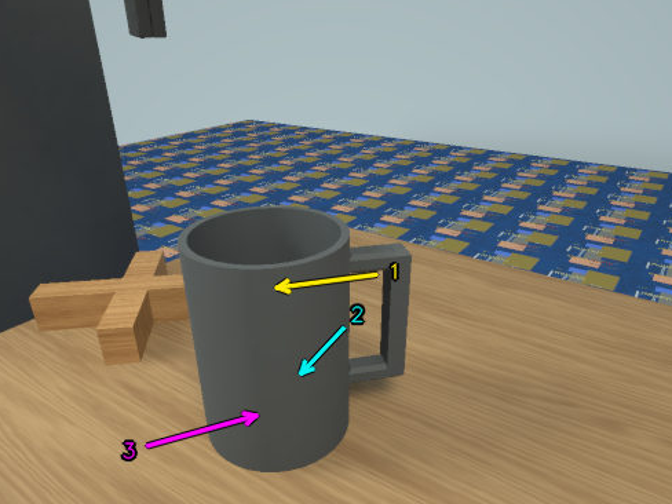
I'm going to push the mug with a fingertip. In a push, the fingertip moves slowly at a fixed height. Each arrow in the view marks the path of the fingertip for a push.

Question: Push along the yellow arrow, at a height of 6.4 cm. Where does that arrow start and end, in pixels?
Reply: From (376, 274) to (277, 287)

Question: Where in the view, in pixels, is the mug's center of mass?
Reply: (287, 342)

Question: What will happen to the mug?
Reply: It slides, and turns counterclockwise by about 20° (seen from above).
